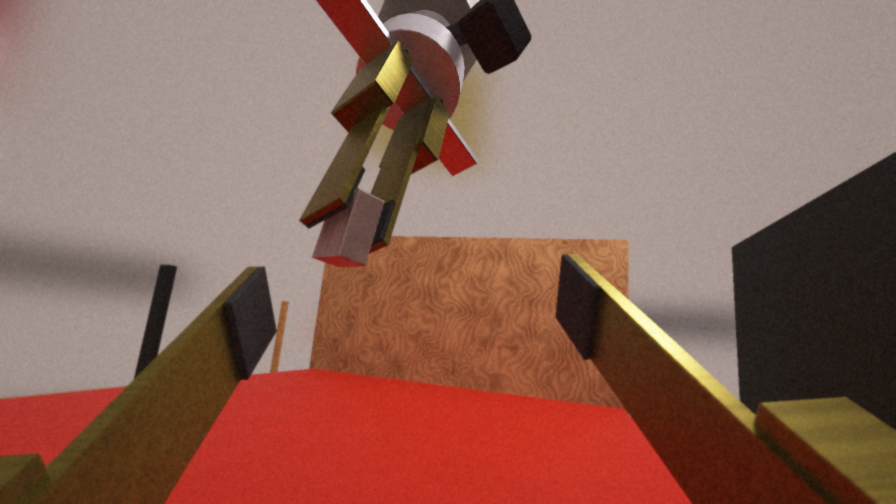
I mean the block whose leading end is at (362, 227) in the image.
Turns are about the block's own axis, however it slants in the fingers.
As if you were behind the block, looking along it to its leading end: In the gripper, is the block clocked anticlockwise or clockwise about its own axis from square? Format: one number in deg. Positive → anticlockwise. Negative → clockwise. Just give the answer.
-18

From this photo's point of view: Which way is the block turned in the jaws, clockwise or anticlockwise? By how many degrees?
Anticlockwise, 18°

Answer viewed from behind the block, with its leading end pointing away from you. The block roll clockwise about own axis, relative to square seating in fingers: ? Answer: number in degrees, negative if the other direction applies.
+18

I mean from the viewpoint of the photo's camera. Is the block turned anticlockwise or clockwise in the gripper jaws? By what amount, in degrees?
Anticlockwise, 18°
